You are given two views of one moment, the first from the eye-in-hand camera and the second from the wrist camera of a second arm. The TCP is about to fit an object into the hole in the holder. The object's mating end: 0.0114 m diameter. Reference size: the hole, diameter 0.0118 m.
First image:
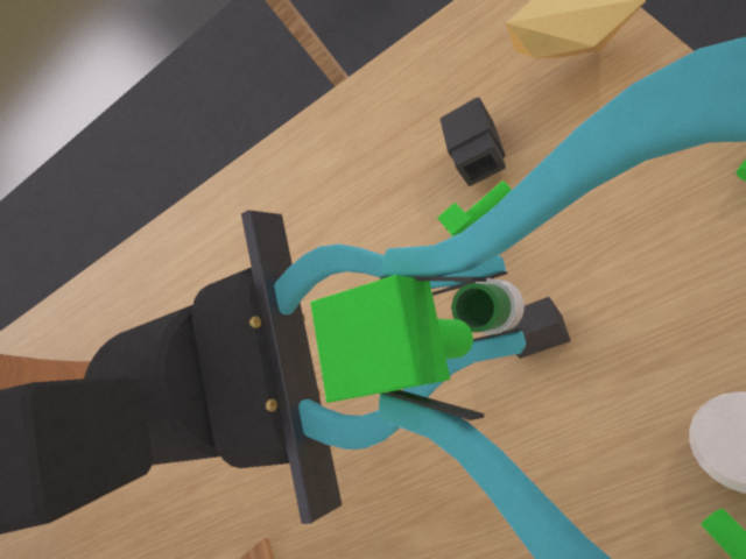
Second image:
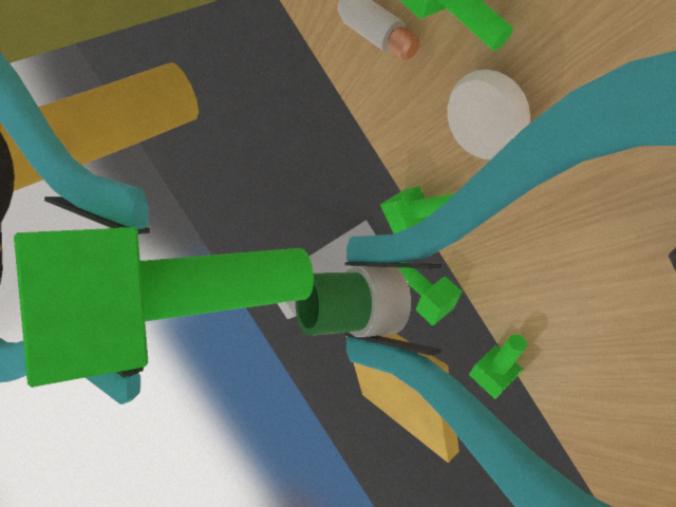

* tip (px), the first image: (454, 338)
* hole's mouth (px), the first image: (474, 307)
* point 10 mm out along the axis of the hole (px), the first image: (463, 308)
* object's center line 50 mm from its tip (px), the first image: (363, 340)
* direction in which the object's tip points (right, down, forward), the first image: [0.52, 0.09, 0.85]
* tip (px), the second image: (301, 273)
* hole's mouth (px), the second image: (307, 304)
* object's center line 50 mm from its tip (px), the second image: (35, 302)
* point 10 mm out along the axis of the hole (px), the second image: (268, 306)
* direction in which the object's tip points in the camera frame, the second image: [0.86, -0.08, 0.51]
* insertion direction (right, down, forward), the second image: [0.87, 0.00, 0.49]
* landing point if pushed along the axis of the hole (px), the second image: (320, 273)
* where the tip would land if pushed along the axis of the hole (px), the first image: (460, 337)
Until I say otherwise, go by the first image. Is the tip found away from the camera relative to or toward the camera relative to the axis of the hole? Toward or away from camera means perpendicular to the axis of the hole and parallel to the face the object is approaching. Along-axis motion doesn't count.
away
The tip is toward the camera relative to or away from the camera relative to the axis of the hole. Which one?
away
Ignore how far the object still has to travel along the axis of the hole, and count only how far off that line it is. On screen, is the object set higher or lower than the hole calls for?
lower
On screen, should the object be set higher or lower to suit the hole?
higher
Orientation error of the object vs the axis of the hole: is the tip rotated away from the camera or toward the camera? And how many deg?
toward, 2 degrees
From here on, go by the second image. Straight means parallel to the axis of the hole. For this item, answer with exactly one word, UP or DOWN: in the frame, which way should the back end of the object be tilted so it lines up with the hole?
UP
